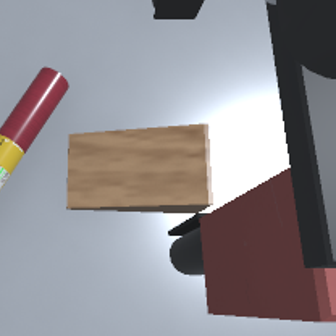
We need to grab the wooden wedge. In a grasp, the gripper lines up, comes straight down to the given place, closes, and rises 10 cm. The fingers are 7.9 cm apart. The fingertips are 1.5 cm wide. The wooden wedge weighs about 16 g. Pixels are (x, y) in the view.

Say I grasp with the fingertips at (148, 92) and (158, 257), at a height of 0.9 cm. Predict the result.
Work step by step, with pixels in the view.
Way in: clear.
The fingers overlap it by 0.8 cm from their tips.
Width at the pads: 3.6 cm
Once gripped, the pads press on it head-on.
Weight: about 16 g
Center of mass: (150, 170), 0.1 cm horizontally from the middle of where it's gripped
The pads can hold that.
Answer: It's held firmly, and lifts cleanly.
